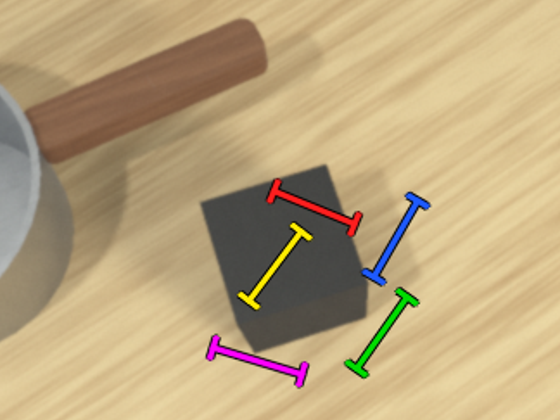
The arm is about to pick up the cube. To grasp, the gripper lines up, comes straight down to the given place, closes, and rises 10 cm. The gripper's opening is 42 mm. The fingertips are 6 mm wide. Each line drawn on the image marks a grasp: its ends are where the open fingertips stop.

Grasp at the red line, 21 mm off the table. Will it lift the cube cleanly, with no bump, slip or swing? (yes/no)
no
